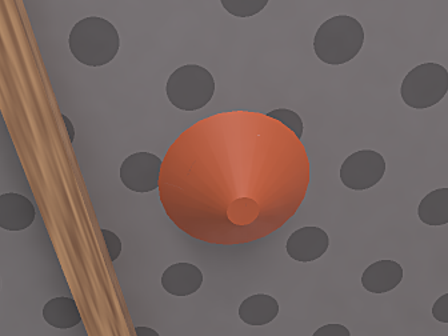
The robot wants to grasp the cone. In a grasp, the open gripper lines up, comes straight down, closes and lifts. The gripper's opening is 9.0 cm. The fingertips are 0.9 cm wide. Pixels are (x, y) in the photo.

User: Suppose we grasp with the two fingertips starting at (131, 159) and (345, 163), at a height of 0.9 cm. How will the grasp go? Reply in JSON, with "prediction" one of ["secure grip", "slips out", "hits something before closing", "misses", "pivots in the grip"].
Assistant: {"prediction": "slips out"}
